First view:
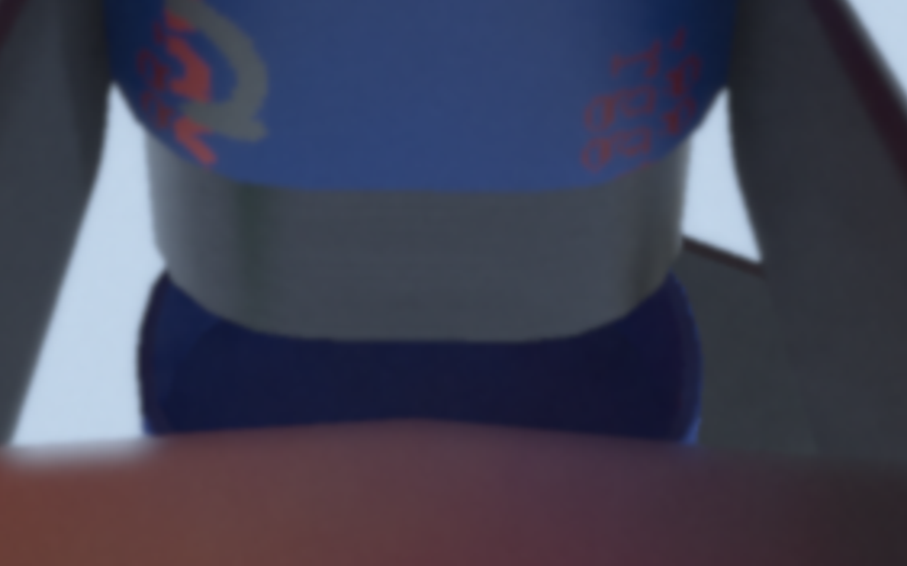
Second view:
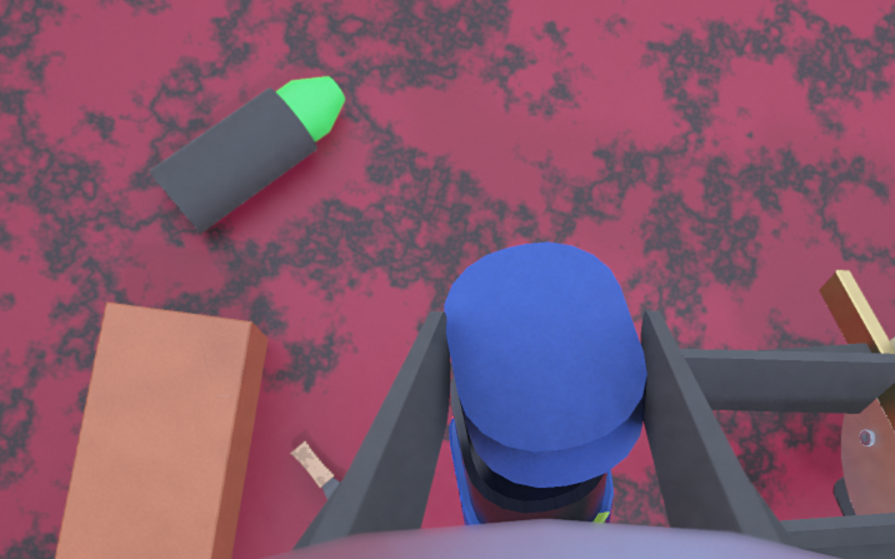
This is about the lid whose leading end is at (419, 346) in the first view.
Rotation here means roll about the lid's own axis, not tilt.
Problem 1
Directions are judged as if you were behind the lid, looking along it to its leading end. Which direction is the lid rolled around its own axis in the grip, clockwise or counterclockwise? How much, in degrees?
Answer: Counterclockwise, 12°

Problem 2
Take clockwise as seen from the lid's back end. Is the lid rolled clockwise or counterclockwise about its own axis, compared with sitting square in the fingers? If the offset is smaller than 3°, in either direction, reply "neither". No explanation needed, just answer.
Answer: Counterclockwise

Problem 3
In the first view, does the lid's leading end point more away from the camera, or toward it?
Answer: Toward
